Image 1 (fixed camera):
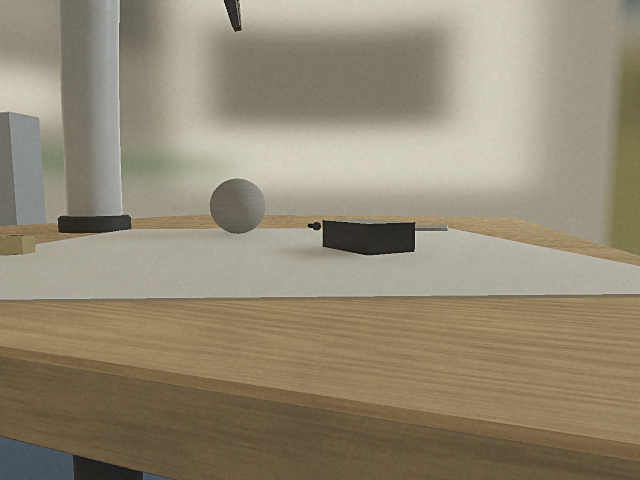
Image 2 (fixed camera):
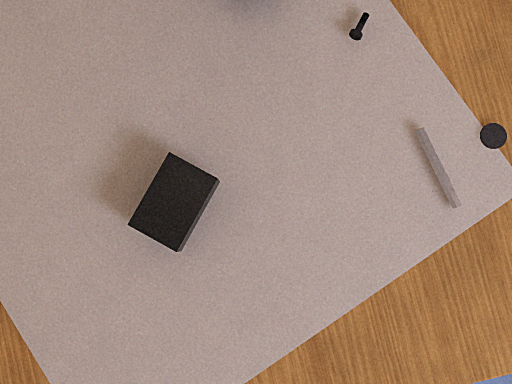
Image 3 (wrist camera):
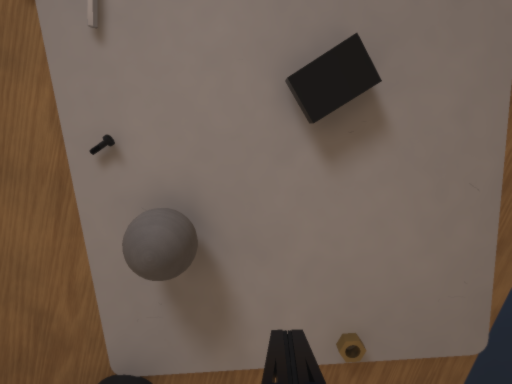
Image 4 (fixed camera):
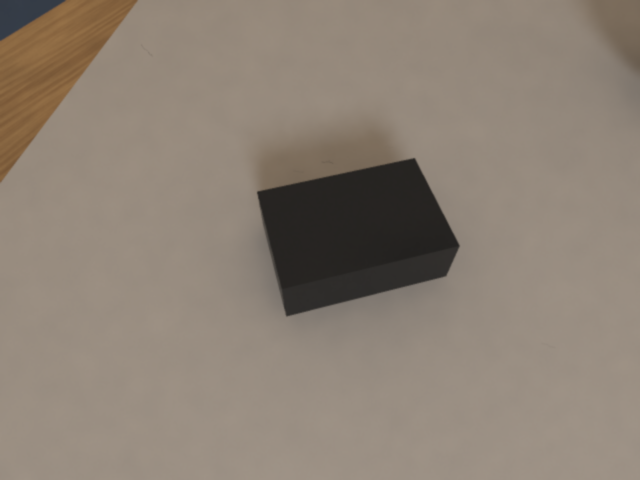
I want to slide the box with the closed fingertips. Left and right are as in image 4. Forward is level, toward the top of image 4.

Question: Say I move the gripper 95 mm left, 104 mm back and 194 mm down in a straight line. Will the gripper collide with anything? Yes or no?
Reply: Yes
